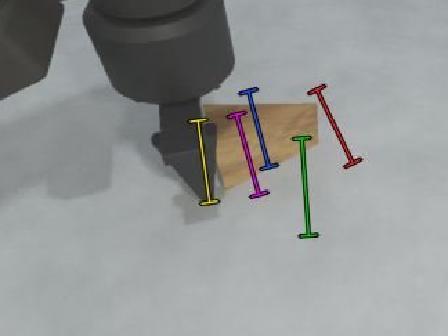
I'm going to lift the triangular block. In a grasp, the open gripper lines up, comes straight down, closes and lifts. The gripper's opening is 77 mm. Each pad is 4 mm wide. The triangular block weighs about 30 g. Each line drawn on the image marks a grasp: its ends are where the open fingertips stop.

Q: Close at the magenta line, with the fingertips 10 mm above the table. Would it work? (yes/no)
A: yes
